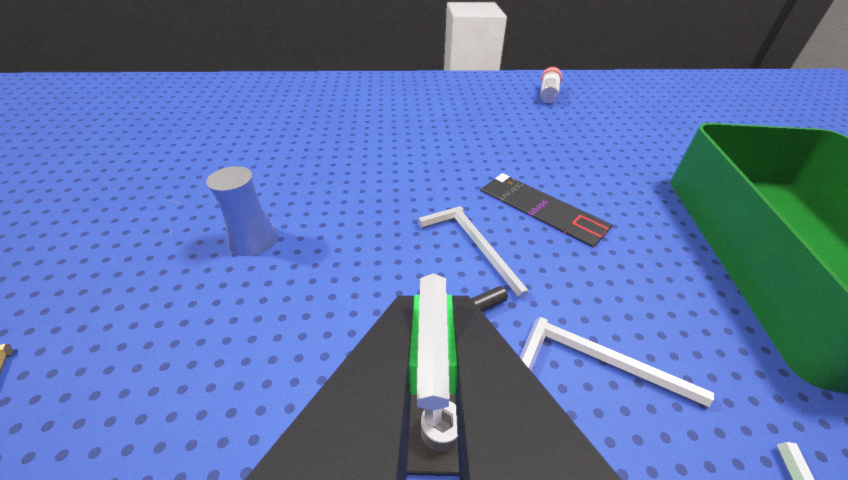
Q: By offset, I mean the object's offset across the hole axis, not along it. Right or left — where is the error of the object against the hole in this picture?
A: Left
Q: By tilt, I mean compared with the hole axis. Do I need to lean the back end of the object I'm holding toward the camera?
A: No.
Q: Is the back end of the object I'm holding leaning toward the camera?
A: Yes.
